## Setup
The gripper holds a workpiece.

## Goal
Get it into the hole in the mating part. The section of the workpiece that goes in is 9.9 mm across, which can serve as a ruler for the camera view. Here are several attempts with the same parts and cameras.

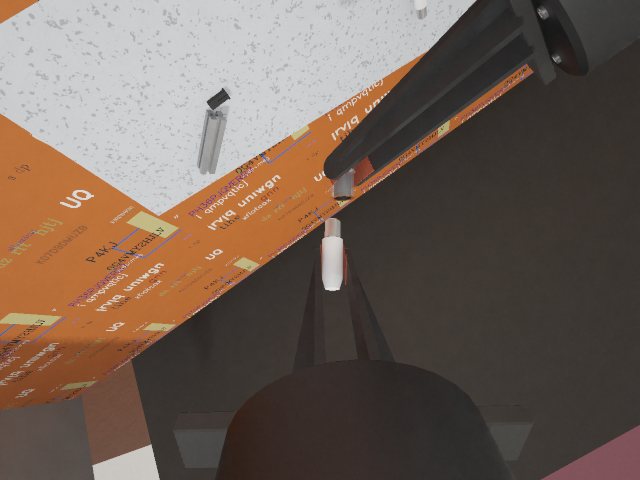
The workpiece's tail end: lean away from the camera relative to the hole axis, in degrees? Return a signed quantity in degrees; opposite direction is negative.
-15
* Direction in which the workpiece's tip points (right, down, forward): [0.02, -0.93, 0.35]

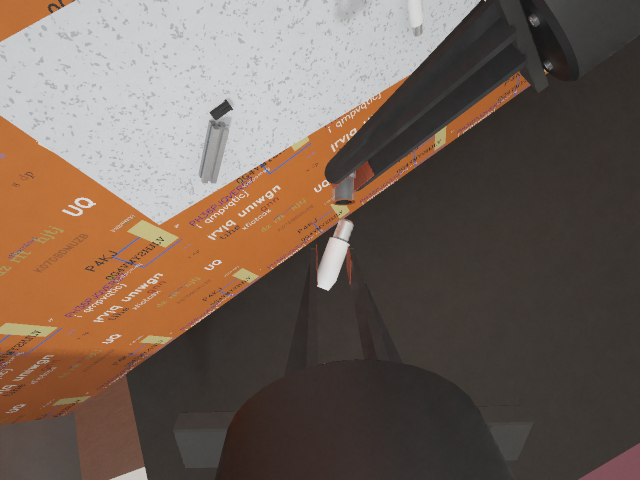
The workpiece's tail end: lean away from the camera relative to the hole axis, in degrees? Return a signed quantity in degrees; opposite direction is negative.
-2
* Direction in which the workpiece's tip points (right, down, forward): [0.36, -0.92, 0.14]

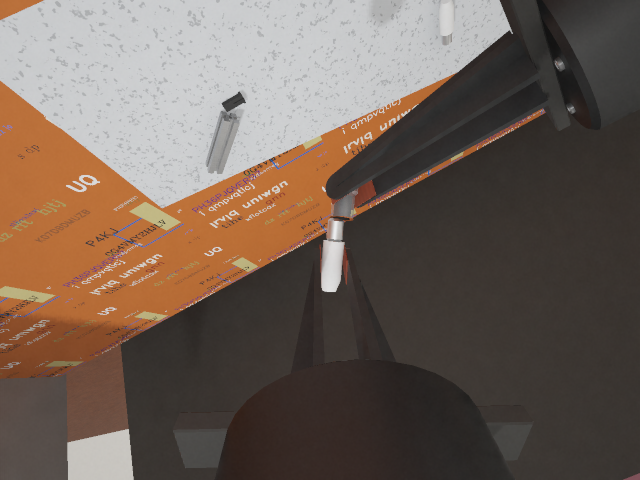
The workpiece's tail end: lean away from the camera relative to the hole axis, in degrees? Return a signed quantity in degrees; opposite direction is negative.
+10
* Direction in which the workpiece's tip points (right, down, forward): [0.10, -0.99, -0.05]

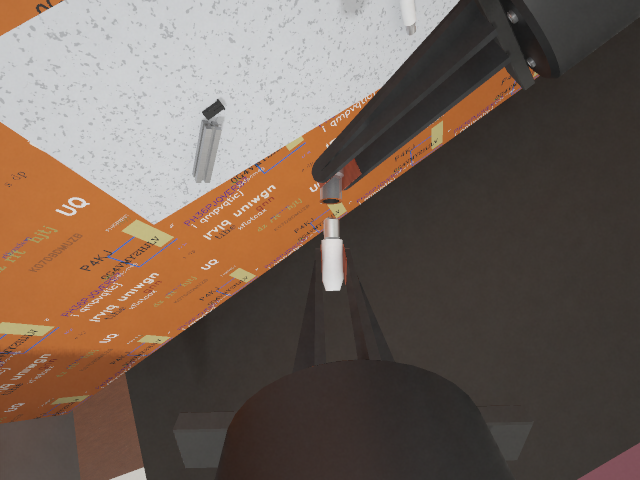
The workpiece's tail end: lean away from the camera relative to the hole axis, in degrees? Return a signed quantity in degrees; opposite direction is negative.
0
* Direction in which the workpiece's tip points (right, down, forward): [-0.02, -0.99, 0.15]

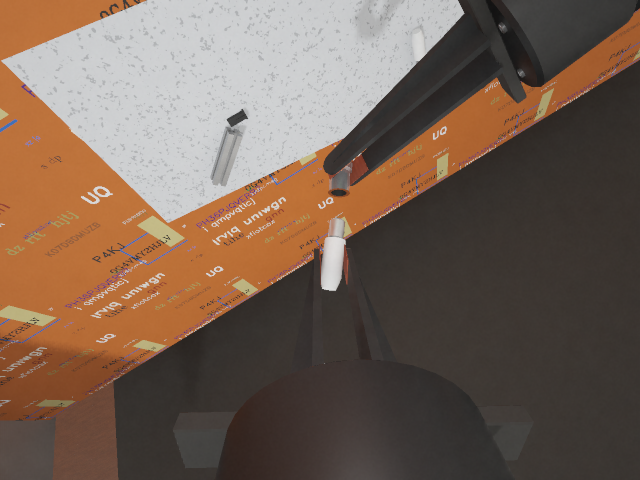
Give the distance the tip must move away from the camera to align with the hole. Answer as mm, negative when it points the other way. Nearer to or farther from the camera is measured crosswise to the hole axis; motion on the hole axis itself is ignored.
+8.9
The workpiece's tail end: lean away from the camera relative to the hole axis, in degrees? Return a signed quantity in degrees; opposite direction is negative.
-3
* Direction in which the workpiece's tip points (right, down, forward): [0.13, -0.94, 0.31]

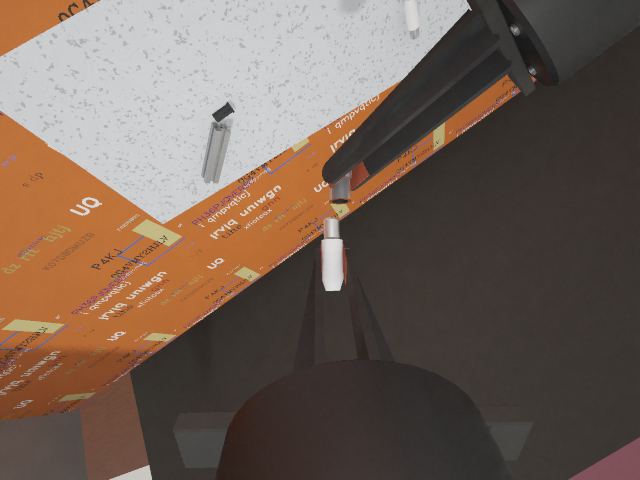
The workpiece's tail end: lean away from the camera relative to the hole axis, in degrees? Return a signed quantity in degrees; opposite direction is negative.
0
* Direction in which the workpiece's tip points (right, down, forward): [-0.02, -0.99, 0.15]

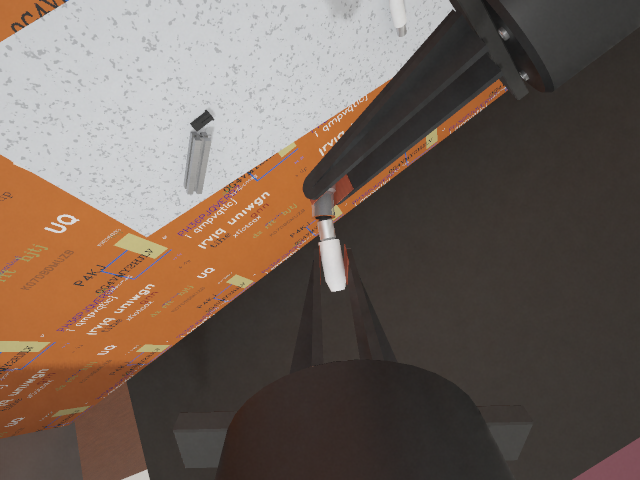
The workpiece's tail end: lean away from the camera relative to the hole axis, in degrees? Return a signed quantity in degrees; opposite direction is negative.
+3
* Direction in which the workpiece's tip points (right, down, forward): [-0.19, -0.98, 0.08]

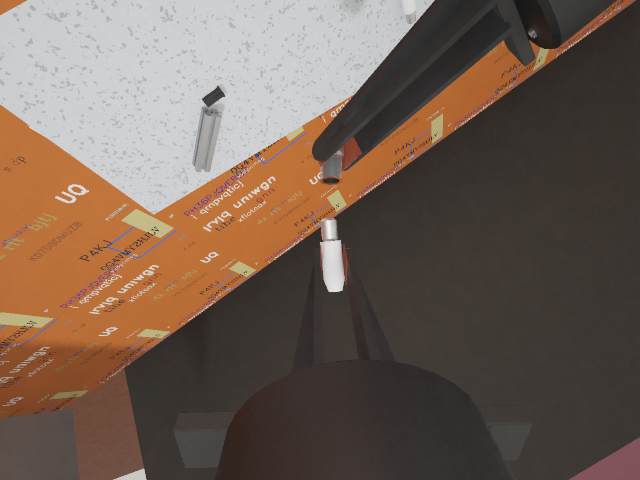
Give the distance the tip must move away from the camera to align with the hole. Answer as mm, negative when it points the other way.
+0.9
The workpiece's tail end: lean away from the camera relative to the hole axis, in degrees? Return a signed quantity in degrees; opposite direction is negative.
+10
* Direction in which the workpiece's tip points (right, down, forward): [-0.10, -0.99, -0.01]
